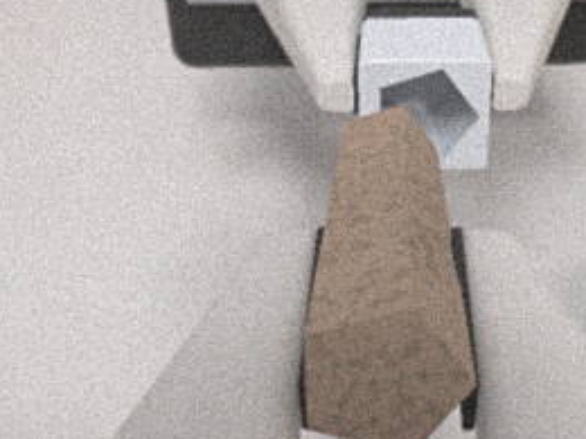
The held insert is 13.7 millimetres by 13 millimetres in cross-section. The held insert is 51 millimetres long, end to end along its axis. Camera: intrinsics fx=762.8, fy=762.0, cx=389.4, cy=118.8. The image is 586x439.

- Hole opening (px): (424, 117)
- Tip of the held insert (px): (386, 150)
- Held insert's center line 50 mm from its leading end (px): (382, 378)
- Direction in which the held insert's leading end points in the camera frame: [0.00, -0.31, 0.95]
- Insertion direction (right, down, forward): [0.00, -0.45, 0.89]
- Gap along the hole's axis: 10.6 mm
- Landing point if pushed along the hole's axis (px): (387, 116)
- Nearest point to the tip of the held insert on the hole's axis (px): (427, 151)
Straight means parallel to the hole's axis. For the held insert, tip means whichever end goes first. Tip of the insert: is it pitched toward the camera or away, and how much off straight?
Away, 9°
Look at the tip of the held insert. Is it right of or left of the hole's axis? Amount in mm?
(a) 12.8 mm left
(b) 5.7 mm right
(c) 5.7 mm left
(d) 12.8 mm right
c
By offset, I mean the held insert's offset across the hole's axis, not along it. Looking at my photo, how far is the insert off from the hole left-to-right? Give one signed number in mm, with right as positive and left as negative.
-5.7 mm
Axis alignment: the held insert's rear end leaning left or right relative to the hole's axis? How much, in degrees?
0 deg
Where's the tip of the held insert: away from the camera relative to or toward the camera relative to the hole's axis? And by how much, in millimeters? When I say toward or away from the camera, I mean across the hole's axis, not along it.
Toward, 0.3 mm
